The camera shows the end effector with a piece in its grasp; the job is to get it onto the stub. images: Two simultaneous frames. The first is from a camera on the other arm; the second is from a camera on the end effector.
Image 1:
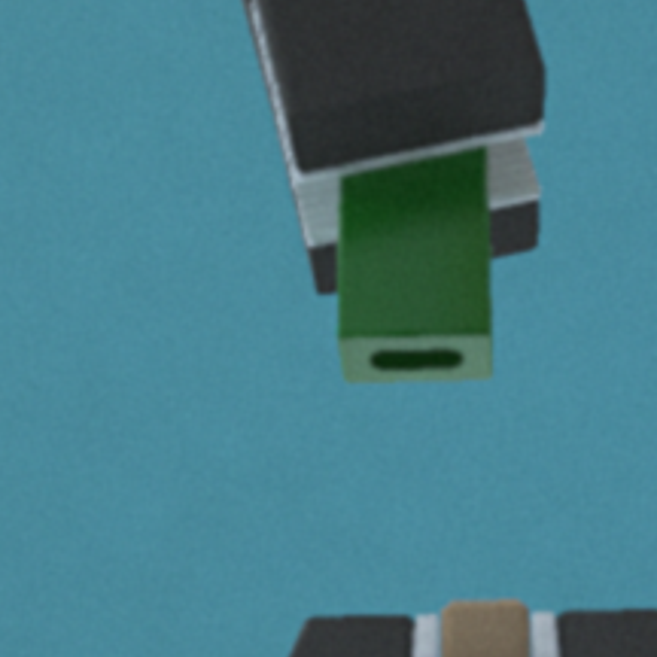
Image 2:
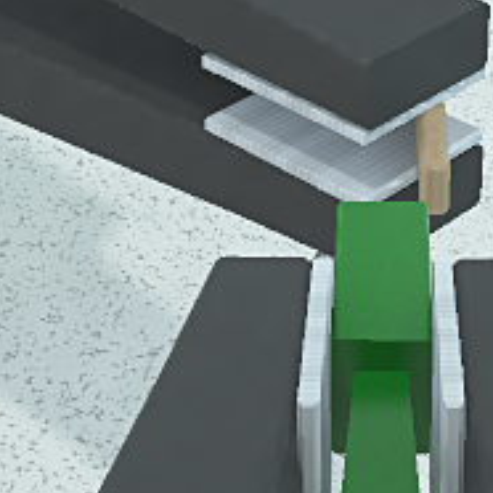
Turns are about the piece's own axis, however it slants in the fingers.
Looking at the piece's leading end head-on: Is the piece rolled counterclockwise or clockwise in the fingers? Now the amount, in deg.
0°
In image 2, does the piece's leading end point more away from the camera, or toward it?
away
